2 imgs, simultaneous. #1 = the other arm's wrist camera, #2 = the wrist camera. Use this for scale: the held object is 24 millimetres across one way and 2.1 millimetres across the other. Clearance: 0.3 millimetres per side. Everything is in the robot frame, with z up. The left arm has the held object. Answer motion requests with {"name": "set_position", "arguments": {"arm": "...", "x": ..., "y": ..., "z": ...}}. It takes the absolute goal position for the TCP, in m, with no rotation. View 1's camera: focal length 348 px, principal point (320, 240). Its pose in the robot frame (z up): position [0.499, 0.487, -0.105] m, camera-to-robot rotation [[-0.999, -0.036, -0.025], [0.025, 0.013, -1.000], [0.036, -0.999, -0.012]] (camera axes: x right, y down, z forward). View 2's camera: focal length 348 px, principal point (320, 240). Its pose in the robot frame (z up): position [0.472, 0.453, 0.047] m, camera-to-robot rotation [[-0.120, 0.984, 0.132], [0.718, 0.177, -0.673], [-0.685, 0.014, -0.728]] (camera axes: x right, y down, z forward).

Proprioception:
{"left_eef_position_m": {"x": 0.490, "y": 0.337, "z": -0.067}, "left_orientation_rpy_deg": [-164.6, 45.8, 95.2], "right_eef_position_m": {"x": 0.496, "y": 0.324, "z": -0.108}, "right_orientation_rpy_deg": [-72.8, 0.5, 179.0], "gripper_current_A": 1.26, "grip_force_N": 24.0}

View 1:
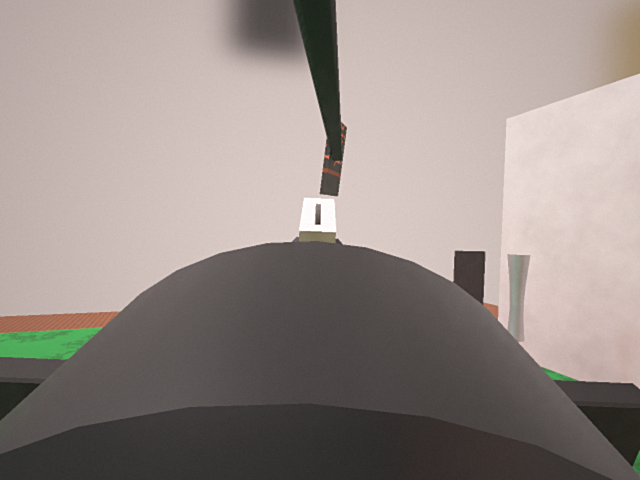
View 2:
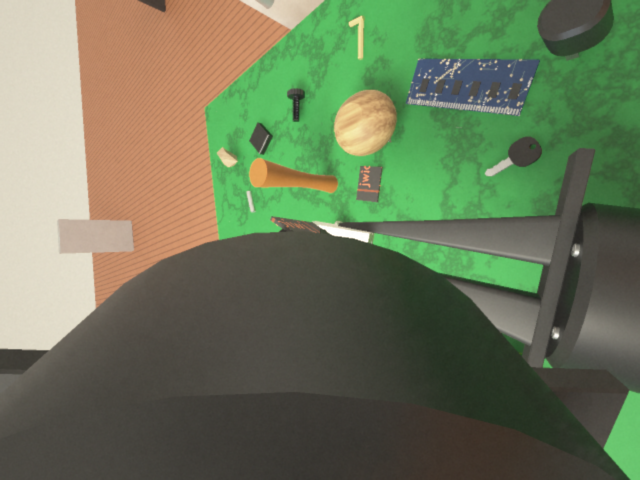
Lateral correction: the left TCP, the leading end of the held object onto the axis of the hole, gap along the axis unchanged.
{"name": "set_position", "arguments": {"arm": "left", "x": 0.495, "y": 0.338, "z": -0.068}}
